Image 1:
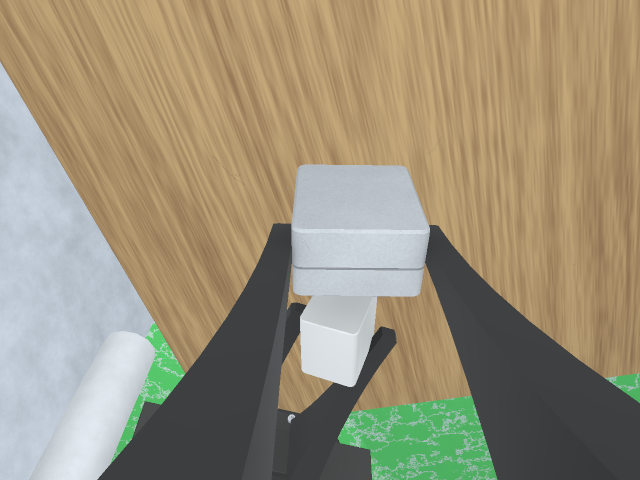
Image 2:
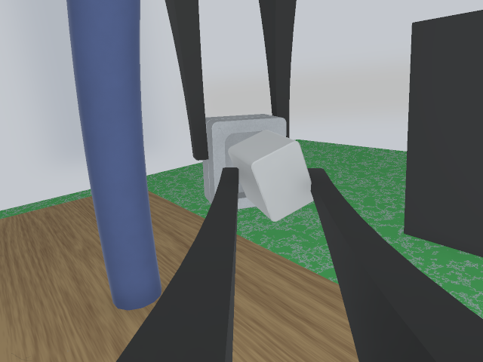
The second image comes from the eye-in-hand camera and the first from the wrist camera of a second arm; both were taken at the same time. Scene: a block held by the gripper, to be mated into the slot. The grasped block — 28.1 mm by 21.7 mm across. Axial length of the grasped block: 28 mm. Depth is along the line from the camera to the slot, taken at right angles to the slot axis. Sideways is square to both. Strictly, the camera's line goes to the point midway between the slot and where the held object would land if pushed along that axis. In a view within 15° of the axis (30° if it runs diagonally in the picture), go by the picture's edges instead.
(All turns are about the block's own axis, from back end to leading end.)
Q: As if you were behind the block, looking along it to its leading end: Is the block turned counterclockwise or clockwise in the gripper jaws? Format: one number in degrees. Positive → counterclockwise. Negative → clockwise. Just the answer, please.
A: 22
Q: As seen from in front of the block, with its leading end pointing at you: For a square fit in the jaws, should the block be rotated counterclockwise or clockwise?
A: Counterclockwise
